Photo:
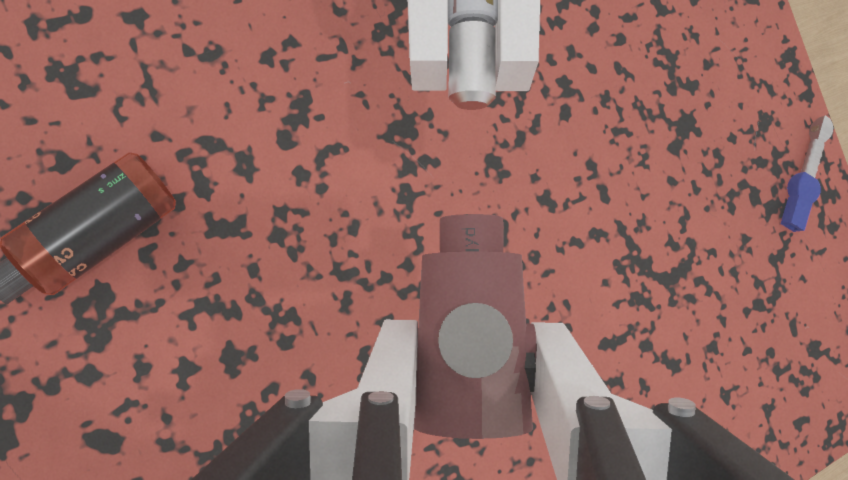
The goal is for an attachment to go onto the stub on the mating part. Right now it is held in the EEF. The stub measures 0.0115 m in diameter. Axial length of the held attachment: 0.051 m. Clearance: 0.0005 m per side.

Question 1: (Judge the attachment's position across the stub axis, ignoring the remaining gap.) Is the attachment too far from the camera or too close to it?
Too far from the camera, by 4.8 mm.
